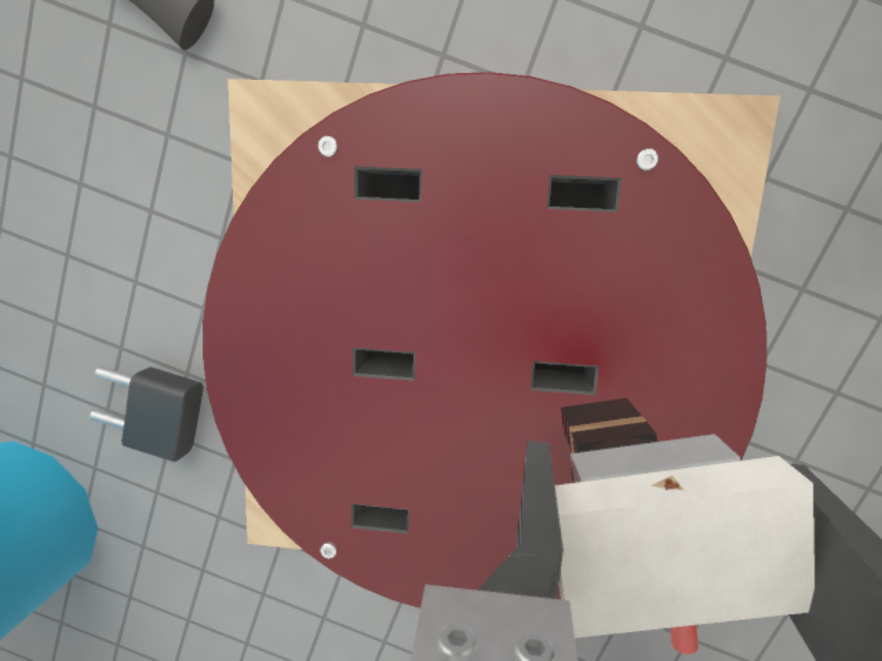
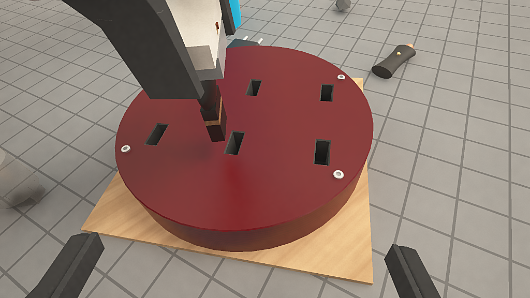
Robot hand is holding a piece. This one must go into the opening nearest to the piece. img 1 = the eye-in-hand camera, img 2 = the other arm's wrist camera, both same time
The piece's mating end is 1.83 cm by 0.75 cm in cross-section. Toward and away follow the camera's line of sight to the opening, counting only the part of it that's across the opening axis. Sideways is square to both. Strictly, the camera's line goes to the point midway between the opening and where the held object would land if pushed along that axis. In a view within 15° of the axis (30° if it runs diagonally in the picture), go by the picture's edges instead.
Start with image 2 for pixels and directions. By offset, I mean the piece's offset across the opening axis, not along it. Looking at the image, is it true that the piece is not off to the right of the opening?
Yes
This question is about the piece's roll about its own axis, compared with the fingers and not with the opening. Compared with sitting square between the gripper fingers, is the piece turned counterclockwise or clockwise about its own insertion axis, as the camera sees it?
Counterclockwise
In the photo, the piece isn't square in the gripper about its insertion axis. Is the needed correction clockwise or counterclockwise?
Clockwise
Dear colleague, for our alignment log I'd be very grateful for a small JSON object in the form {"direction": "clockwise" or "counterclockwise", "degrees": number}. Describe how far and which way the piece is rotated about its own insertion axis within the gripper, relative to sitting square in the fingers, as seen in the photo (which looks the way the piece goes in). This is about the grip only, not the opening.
{"direction": "counterclockwise", "degrees": 13}
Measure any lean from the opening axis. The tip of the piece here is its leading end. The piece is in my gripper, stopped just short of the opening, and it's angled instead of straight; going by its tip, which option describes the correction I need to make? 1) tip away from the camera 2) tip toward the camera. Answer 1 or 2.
2
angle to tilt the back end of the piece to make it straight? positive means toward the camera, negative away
-3°
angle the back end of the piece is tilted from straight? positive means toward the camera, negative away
+3°
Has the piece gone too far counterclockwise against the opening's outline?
Yes
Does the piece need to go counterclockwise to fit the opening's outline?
No
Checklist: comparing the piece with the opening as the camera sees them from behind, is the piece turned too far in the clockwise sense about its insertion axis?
No
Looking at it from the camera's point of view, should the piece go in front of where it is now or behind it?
behind
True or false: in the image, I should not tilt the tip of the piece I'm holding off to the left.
False
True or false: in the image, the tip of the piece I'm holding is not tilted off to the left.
True
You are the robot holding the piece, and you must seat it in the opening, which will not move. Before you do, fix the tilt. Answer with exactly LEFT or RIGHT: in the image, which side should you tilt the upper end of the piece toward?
RIGHT
